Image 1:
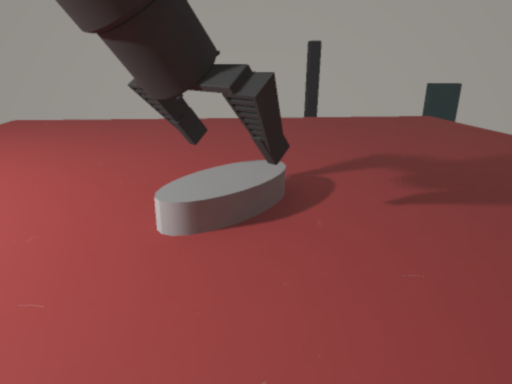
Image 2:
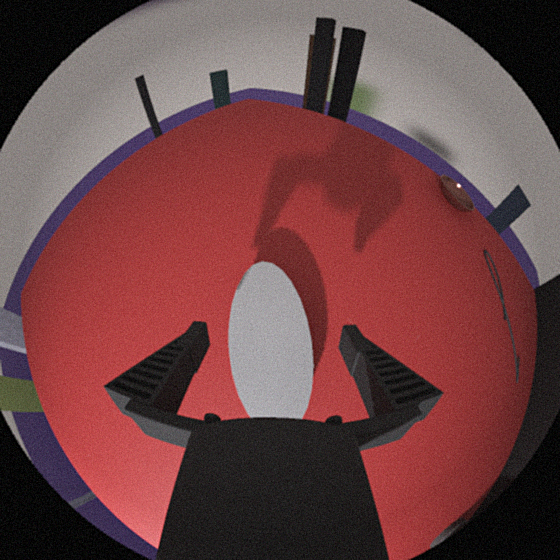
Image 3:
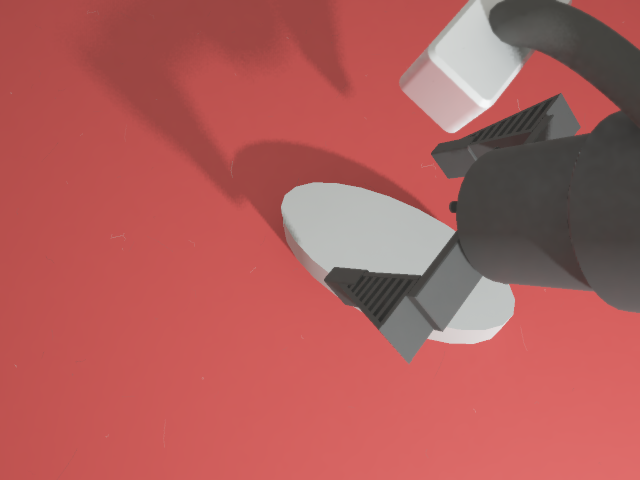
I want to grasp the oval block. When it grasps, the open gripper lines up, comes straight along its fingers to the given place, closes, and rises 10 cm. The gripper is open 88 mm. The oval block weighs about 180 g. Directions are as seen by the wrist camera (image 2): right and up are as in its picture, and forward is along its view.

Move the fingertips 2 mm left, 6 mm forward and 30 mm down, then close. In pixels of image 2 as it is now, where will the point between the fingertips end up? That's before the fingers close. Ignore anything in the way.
(271, 373)

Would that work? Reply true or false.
false

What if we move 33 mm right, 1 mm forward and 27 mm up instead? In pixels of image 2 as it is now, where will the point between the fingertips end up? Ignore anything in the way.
(325, 295)

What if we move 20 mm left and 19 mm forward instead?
(248, 329)

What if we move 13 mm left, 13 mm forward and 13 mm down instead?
(257, 348)

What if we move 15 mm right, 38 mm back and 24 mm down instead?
(303, 403)

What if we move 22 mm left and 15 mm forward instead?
(245, 331)

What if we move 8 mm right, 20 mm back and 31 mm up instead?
(288, 291)

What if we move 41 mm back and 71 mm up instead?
(271, 202)

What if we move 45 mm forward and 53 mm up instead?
(275, 261)
